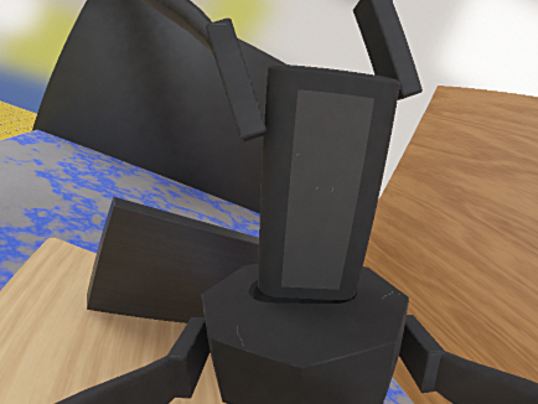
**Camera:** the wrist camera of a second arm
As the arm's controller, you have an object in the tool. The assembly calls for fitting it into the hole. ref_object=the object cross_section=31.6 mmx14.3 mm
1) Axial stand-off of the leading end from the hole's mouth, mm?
3 mm
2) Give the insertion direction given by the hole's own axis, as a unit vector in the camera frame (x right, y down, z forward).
[0.00, 0.94, 0.35]
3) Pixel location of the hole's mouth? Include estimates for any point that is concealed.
x=302, y=289
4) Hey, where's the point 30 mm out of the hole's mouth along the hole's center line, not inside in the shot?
x=303, y=200
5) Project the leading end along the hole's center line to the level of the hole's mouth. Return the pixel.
x=307, y=293
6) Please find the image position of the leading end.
x=307, y=285
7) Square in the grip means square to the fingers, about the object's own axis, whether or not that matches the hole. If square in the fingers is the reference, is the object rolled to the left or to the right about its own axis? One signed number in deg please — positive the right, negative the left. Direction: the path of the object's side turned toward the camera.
-10
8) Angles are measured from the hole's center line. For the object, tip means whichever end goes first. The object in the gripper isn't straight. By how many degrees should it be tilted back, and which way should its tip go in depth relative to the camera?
13°, tip toward the camera
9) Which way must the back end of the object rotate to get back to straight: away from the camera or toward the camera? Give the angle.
Away from the camera, 13°
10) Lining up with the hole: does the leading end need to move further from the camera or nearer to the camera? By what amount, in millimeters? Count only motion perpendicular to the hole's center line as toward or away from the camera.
2 mm further
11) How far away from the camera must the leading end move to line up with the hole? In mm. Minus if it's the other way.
2
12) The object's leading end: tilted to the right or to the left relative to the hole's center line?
left
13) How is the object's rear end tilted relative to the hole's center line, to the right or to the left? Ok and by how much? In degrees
6° right
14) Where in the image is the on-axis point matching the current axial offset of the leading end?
x=302, y=282
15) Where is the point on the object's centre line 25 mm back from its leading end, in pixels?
x=316, y=216
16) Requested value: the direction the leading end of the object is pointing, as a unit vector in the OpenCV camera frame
[-0.09, 0.83, 0.54]
